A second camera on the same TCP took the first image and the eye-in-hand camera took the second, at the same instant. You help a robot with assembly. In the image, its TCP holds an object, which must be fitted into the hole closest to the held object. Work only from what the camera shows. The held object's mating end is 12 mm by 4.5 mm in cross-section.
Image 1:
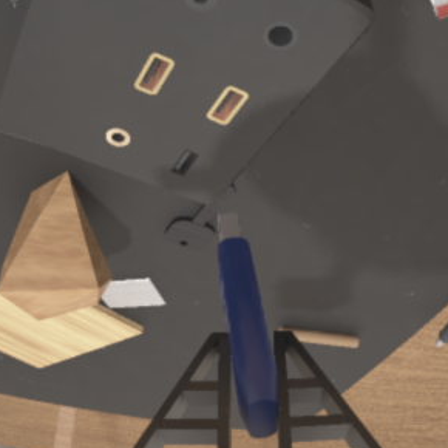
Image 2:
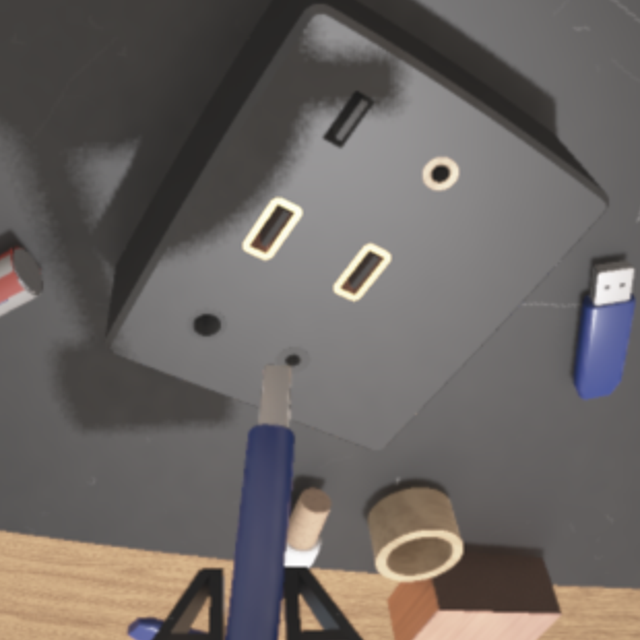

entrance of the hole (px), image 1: x=227, y=105
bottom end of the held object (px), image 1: x=228, y=232
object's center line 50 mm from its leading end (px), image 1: x=260, y=407
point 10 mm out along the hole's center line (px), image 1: x=225, y=129
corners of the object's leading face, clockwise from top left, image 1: x=217, y=213, x=236, y=211, x=239, y=251, x=220, y=253
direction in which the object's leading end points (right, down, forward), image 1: [-0.15, -0.59, 0.79]
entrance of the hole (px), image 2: x=271, y=229
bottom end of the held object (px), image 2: x=278, y=384
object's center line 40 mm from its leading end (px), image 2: x=255, y=621
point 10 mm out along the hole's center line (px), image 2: x=275, y=254
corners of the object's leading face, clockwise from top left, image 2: x=264, y=363, x=292, y=365, x=291, y=403, x=265, y=401
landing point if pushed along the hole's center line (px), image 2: x=259, y=235
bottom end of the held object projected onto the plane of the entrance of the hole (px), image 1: x=236, y=102

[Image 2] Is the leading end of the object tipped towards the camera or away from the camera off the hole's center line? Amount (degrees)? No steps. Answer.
towards, 15°

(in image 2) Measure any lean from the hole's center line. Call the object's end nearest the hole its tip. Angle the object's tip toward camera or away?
away

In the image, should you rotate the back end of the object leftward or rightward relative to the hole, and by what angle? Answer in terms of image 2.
Rightward, 11°

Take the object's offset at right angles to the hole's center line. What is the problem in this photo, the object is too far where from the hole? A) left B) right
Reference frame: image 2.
A

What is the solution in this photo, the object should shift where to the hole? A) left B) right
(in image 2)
B

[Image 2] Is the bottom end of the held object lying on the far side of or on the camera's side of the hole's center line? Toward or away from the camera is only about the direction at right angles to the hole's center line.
far side

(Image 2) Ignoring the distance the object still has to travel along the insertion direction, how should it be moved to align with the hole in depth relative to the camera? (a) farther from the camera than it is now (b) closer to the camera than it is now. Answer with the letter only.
b

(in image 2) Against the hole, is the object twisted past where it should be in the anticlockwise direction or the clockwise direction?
anticlockwise

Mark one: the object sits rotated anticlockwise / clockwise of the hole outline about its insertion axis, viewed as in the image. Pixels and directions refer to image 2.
anticlockwise

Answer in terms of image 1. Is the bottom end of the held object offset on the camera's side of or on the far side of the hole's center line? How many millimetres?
camera's side, 1.7 mm
